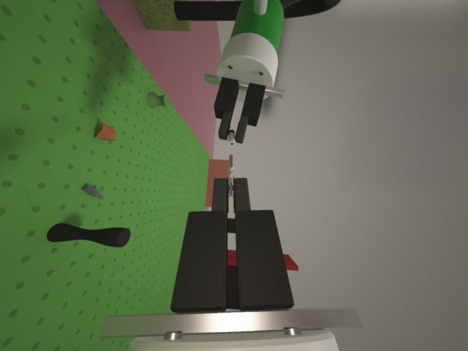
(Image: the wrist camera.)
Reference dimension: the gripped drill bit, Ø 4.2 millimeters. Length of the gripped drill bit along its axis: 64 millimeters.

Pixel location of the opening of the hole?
(231, 143)
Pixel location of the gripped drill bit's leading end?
(231, 156)
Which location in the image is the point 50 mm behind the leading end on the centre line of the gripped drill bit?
(230, 182)
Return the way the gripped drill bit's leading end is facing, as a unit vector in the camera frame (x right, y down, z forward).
[-0.01, -0.47, 0.88]
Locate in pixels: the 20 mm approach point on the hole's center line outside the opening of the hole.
(232, 156)
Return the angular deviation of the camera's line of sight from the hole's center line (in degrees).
35.5°
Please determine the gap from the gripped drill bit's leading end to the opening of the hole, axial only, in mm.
20 mm
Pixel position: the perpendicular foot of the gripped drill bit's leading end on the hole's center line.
(232, 156)
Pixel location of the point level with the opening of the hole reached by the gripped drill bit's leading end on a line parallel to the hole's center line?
(231, 144)
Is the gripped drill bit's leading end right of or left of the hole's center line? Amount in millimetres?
Left, 1 mm
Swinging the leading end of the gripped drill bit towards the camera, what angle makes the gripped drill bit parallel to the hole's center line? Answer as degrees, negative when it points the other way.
19.1
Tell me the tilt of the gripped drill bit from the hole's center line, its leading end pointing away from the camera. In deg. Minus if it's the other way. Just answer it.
19.1
